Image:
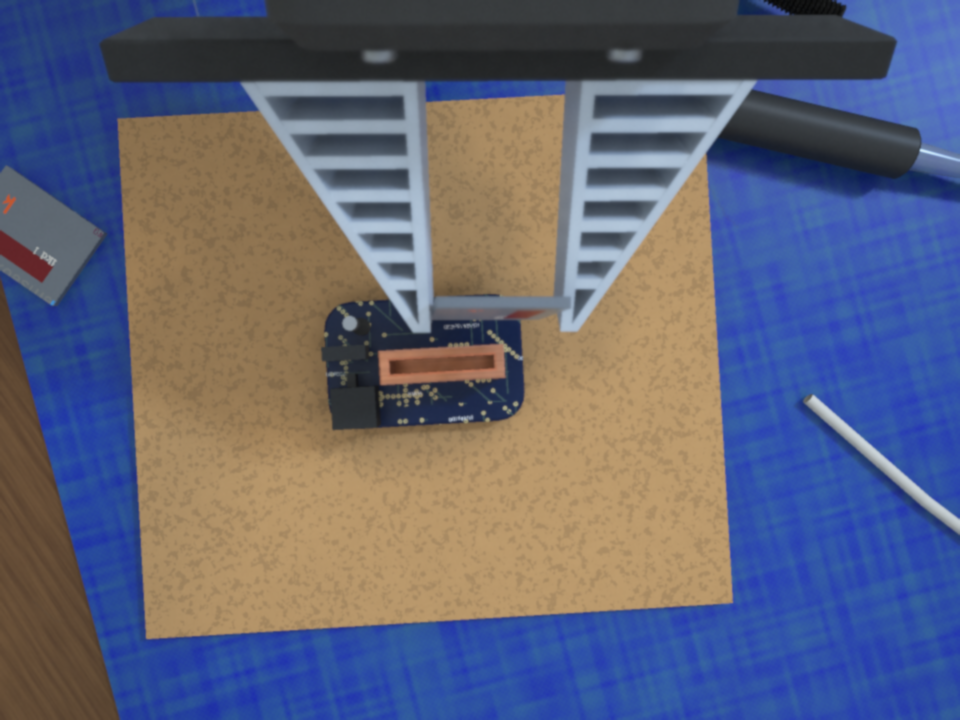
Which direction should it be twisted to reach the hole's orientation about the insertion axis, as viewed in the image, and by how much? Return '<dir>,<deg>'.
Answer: counterclockwise,3
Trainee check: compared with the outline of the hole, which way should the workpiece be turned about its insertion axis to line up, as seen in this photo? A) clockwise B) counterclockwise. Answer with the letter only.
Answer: B
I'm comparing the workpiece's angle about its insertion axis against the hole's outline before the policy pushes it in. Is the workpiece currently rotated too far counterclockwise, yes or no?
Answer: No.
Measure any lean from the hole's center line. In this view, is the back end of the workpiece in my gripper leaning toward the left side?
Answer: No
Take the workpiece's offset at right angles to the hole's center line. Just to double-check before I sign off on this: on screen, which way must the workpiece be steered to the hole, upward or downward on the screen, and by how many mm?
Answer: Downward, 10.9 mm
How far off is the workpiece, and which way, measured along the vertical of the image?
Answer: 10.9 mm toward the top
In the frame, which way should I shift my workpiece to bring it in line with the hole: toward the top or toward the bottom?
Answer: bottom
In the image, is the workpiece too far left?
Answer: No
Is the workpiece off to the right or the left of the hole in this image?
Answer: The right
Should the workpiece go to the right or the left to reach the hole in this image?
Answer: The left
